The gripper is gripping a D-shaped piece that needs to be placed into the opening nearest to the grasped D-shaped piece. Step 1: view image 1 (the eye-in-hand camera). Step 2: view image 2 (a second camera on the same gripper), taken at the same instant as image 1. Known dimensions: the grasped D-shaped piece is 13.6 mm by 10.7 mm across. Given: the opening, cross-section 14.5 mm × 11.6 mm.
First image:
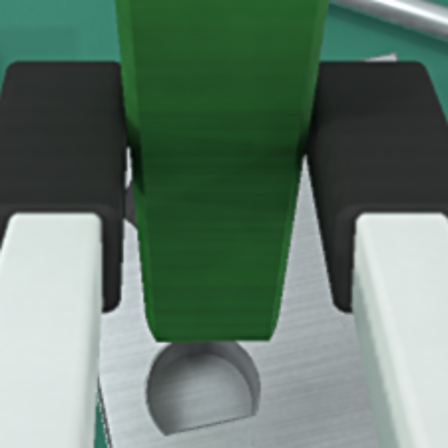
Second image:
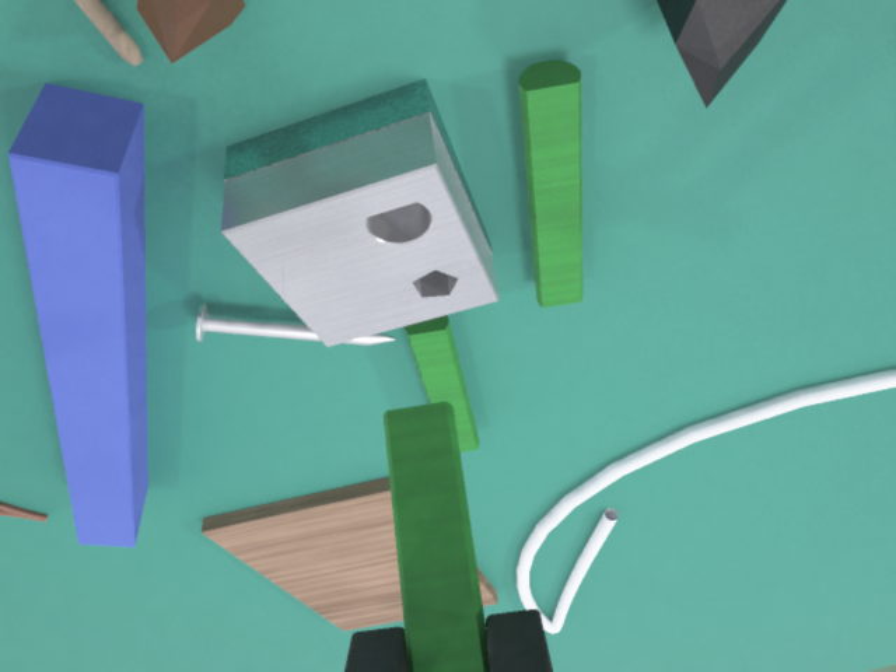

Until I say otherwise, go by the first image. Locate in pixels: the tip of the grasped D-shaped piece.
(211, 303)
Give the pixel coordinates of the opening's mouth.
(202, 389)
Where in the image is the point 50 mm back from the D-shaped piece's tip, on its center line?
(218, 79)
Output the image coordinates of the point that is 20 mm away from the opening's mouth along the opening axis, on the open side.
(207, 363)
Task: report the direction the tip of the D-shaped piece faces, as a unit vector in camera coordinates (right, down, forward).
[0.02, 0.49, 0.87]
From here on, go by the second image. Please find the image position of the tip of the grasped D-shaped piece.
(418, 412)
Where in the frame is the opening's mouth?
(399, 222)
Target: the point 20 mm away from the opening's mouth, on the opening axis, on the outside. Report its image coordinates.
(405, 294)
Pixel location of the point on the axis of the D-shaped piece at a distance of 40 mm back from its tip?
(446, 636)
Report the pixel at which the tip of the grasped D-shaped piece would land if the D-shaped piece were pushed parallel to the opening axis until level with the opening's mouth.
(401, 226)
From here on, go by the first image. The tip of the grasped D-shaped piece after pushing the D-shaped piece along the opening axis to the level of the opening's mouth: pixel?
(200, 378)
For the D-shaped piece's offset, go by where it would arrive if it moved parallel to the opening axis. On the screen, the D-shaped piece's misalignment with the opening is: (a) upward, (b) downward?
(a) upward
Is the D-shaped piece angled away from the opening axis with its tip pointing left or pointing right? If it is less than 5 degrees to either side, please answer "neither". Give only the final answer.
neither
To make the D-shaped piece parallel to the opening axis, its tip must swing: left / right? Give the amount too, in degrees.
left, 1 degree
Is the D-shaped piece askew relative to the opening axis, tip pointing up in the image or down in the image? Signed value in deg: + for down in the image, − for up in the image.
6
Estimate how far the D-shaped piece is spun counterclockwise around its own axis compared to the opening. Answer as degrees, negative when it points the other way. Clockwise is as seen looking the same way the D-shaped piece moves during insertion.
-12
